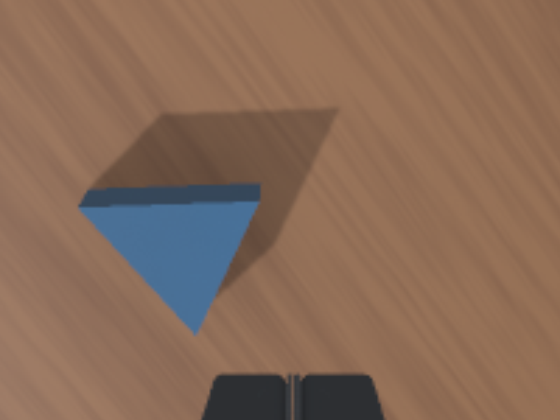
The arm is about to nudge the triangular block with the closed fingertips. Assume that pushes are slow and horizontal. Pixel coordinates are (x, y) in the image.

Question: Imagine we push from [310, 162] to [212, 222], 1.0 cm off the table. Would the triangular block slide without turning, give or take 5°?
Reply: Yes
